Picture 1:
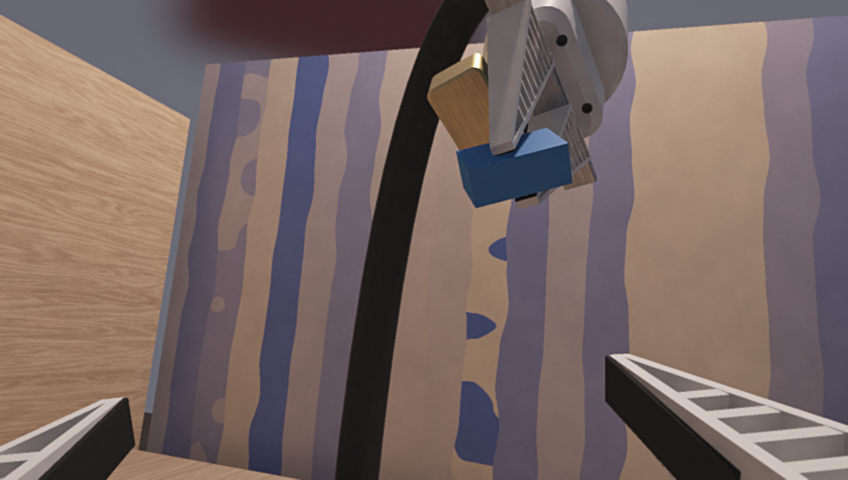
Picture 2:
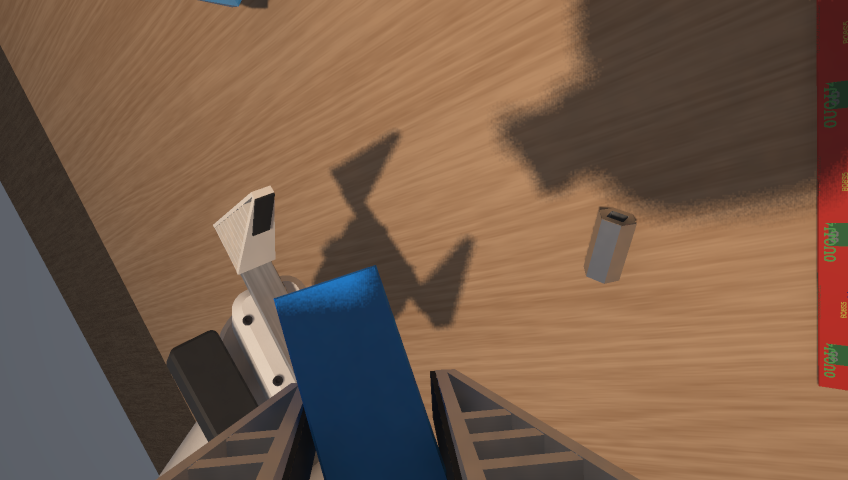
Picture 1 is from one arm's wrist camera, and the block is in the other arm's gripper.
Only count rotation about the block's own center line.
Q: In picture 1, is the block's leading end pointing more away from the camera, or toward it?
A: toward
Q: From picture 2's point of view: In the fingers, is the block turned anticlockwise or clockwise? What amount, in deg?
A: 15 degrees anticlockwise
